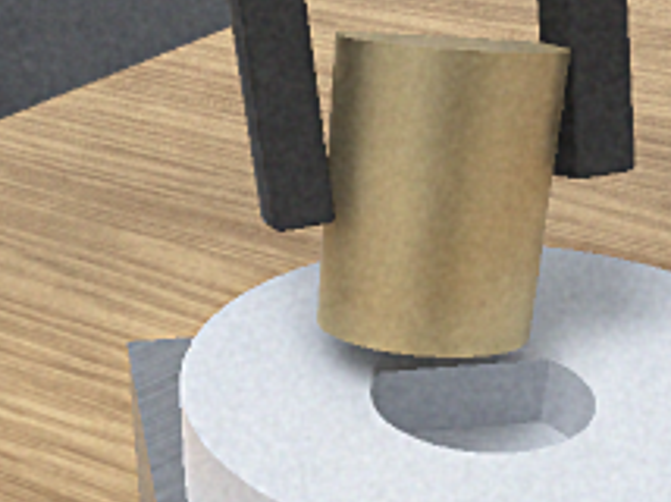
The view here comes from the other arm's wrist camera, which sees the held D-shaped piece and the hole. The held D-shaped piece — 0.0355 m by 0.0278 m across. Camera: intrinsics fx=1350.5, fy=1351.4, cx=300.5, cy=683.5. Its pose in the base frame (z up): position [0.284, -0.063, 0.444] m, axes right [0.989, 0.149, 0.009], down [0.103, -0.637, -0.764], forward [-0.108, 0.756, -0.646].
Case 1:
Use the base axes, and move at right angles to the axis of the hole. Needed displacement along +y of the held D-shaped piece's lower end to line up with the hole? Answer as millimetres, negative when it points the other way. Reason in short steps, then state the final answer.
Move right ≈ 10.7 mm, along [1.00, 0.02, 0.00]
Move to the far side ≈ -14.0 mm, along [-0.02, 1.00, 0.00]
y: 10.7 × 0.02 + -14.0 × 1.0 = -13.8 mm
So: -13.8
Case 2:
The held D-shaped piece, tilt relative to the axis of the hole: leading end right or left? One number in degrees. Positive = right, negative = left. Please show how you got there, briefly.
Leading end at (422, 327)
30 mm back along its center line: (442, 134)
If it were straight, that would be at (436, 143)
The difference has a component of 4.9 px right
At about 6.51 px/mm, that's 4.9 / 6.51 = 0.8 mm
Its rear end leans asin(0.8 / 30) = 2° that way, so its leading end points left
So: -2
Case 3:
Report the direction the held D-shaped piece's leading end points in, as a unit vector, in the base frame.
[-0.02, -0.20, -0.98]
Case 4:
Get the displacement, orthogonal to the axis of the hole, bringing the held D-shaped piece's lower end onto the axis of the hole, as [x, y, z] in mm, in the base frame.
[11.0, -13.7, 0.0]
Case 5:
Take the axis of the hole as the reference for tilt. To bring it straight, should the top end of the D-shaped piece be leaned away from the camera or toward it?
Lean it 11 degrees toward the camera.
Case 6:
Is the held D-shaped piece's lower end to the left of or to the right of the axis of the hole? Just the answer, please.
left
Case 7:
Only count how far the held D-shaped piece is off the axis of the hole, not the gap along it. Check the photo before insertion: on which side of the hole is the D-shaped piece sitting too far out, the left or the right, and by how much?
The left, 10.7 mm
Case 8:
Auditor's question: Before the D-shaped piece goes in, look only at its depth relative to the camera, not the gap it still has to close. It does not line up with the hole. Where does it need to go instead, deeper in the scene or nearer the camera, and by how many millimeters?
Nearer the camera, 14.0 mm
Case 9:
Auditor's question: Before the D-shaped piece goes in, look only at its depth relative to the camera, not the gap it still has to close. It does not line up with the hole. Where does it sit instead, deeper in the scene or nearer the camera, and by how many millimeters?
Deeper in the scene, 14.0 mm
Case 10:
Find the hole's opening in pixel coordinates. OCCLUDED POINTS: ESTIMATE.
(482, 395)
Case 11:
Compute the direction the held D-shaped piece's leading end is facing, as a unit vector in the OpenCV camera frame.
[-0.06, 0.87, 0.49]
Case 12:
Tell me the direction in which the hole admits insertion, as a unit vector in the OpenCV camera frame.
[-0.01, 0.76, 0.65]
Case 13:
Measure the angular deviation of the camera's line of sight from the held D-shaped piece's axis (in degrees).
76
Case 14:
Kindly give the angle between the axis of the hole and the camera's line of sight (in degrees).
62
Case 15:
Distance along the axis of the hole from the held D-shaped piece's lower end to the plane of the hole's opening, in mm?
4.4 mm
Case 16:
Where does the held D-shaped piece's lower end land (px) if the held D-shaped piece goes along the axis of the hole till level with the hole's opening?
(421, 351)
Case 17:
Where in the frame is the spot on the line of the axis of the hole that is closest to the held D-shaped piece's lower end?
(485, 370)
